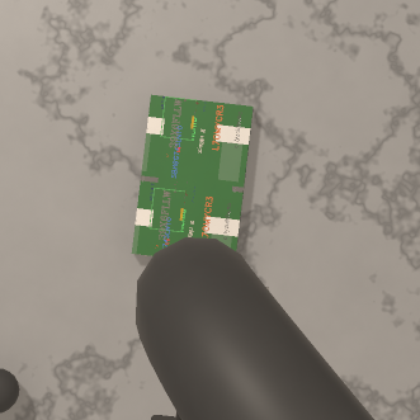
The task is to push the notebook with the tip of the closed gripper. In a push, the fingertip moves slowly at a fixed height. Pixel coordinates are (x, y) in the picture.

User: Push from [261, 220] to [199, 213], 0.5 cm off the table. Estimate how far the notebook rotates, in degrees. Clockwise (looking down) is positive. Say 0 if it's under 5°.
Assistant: 20
